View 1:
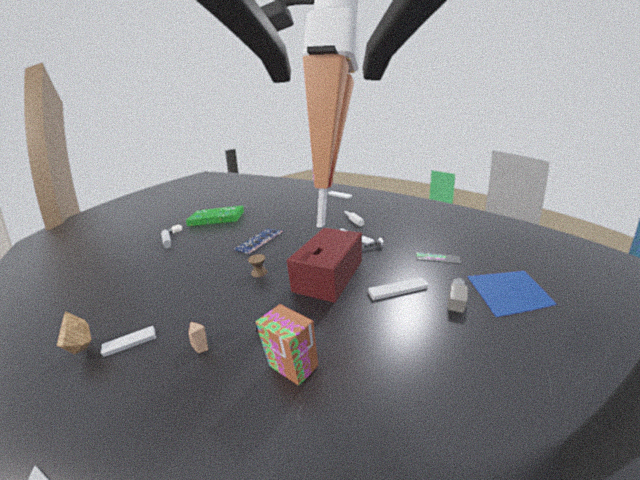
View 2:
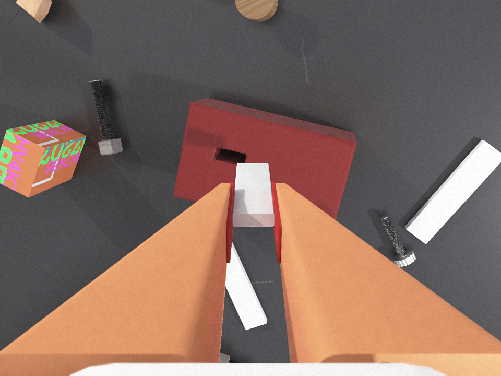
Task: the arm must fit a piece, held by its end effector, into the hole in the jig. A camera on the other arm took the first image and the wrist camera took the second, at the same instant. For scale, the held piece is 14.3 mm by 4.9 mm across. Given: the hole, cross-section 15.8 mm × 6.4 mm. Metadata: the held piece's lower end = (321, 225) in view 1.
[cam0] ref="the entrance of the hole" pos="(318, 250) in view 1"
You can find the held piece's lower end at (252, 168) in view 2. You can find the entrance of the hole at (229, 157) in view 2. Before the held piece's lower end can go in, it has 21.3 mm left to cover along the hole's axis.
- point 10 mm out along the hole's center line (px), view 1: (317, 241)
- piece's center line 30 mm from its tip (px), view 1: (322, 196)
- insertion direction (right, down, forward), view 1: [0.05, 0.90, 0.43]
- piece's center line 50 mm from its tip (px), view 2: (253, 207)
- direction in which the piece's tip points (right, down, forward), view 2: [0.00, -0.32, 0.95]
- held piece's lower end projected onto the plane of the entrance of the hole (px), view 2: (259, 159)
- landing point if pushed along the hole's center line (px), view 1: (322, 244)

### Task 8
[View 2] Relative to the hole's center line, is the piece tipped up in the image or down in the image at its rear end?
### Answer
down

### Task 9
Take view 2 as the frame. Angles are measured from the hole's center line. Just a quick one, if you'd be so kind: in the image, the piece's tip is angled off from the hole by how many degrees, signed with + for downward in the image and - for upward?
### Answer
-5°

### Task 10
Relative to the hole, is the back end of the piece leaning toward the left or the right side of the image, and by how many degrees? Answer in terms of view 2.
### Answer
Toward the right side, 9 degrees

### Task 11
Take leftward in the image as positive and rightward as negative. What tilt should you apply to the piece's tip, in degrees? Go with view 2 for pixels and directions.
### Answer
-9°

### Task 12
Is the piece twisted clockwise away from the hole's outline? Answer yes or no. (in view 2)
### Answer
No

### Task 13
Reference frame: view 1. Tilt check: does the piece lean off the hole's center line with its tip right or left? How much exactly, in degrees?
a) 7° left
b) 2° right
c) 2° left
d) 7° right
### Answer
a
